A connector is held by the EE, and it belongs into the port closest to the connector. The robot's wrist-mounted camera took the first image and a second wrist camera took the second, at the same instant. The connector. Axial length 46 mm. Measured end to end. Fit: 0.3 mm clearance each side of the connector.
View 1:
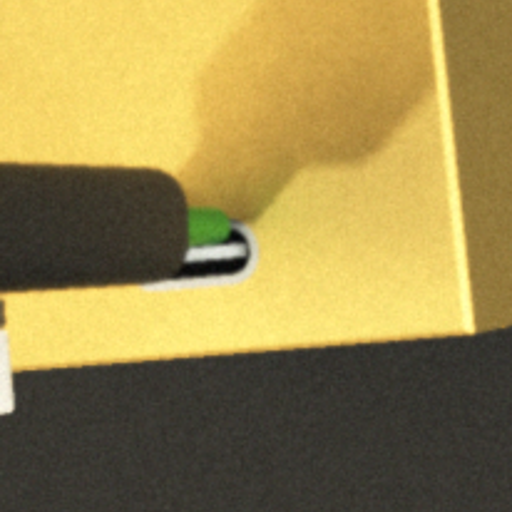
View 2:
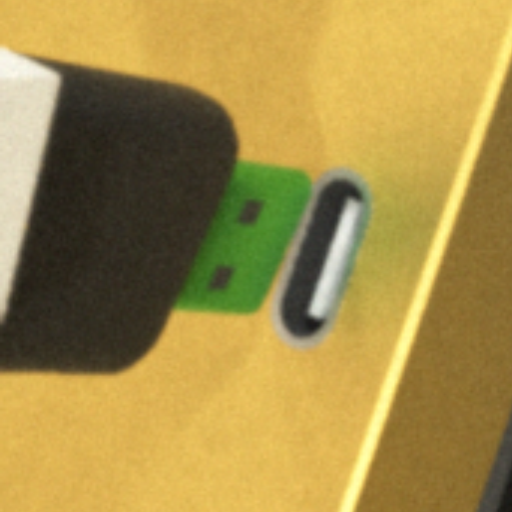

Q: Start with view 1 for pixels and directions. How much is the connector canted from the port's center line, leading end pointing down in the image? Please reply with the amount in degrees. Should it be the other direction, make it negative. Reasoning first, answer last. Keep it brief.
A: Leading end at [172, 228]
10 mm back along its center line: [42, 230]
If it were straight, that would be at [32, 241]
The difference has a component of 9.3 px up in the image
At about 17.22 px/mm, that's 9.3 / 17.22 = 0.5 mm
Its back end leans asin(0.5 / 10) = 3° that way, so its leading end points down in the image
Final answer: 3
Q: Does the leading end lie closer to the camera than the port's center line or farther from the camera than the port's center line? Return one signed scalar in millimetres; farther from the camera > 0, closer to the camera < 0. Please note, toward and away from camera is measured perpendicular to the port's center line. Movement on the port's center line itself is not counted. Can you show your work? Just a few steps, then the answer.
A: View 1: leading end at [172, 228], port at [191, 255]
View 2: leading end at [274, 242], port at [322, 258]
Let g be the gap along the axis, d the offset away from view 1's camera, and s the offset downward in view 1
s ≈ -1.8 mm
In view 1 it looks 0.8 mm out along the axis: 0.68 g + 0.73 d + 0.01 s = 0.8
In view 2 it looks -0.9 mm across the axis (down is positive): 0.94 d + 0.34 s = -0.9
Solving: g = 1.5 mm, d = -0.3 mm
Final answer: -0.3
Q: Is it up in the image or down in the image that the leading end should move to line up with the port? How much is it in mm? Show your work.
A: Leading end at [172, 228], port at [191, 255]
Gap along the axis ≈ 1.5 mm
Pushed straight in, it lands at [191, 227]
Its miss has a component of 27.8 px up in the image
Scale that way ≈ 15.27 px/mm
Offset = 27.8 / 15.27 = 1.8 mm
Final answer: 1.8 mm down
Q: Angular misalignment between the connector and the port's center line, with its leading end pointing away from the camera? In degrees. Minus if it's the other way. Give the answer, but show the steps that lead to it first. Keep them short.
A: If it were straight, the connector would be seen about 43° from end-on
It's seen about 39° from end-on
Its back end leans 43 - 39 = 4° closer to the camera, so its leading end points farther from the camera
Final answer: 4
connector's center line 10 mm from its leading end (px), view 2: [94, 222]
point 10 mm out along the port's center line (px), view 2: [152, 258]
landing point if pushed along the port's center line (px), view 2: [297, 242]
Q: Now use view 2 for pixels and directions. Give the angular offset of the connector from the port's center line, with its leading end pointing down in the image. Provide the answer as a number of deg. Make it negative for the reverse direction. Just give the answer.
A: 5
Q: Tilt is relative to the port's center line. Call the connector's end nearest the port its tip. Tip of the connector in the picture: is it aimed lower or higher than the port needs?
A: lower
